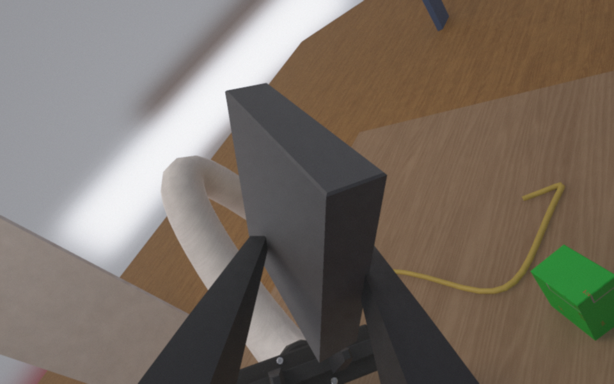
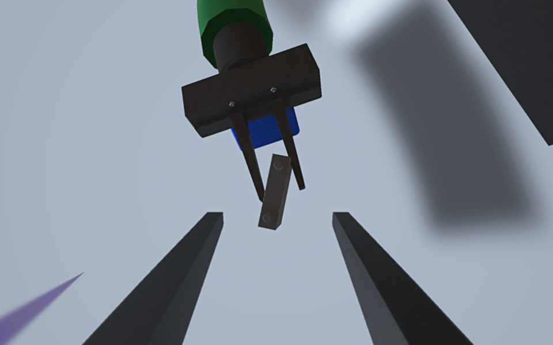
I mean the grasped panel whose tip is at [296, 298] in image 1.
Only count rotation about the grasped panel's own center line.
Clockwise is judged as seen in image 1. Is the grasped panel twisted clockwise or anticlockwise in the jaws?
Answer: Anticlockwise

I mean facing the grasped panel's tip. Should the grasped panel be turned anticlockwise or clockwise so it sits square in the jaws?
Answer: Anticlockwise

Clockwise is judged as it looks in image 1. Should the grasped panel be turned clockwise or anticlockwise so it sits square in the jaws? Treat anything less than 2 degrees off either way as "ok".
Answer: Clockwise
